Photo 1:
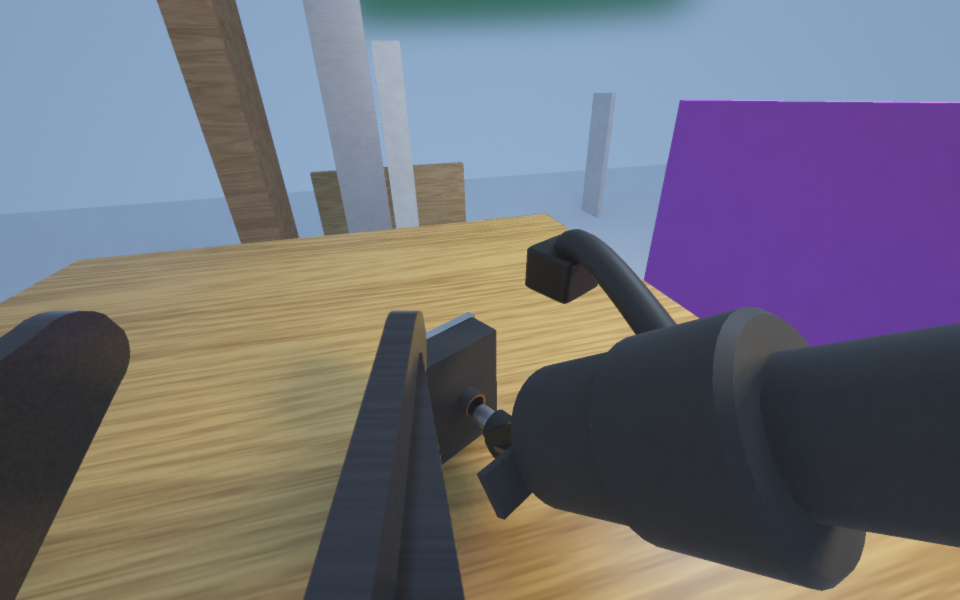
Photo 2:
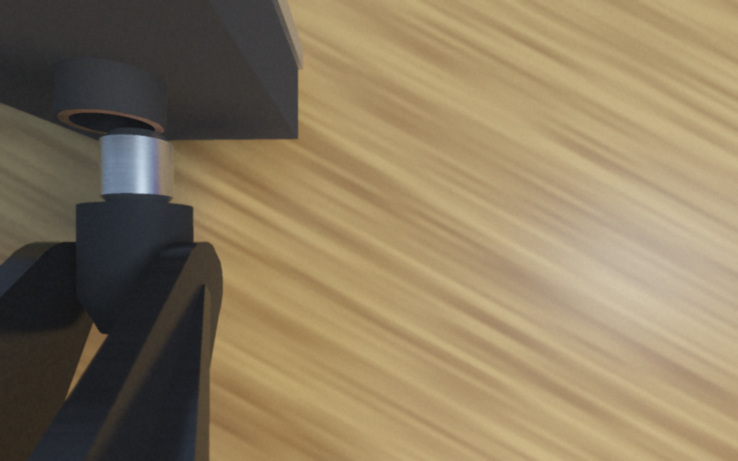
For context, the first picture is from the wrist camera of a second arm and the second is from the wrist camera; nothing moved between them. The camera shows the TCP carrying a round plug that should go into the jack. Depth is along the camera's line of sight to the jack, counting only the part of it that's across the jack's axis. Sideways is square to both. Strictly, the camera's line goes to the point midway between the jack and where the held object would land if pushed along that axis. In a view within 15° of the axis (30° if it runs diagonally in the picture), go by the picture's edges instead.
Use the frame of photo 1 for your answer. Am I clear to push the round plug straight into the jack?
Not yet. Shift the round plug 1.9 mm up in the image and 4.9 mm toward the camera. Then guide it straight in.
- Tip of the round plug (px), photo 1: [477, 411]
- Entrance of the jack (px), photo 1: [475, 406]
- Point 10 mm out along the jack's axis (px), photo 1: [487, 415]
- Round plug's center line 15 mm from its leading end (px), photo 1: [495, 425]
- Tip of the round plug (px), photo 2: [137, 134]
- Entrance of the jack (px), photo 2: [113, 124]
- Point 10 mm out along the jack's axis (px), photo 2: [113, 180]
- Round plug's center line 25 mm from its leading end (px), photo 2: [139, 264]
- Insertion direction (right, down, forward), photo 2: [-0.01, -1.00, 0.04]
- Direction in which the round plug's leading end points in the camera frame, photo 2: [-0.03, -1.00, 0.04]
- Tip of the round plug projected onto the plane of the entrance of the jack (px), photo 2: [137, 132]
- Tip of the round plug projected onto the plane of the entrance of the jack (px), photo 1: [477, 411]
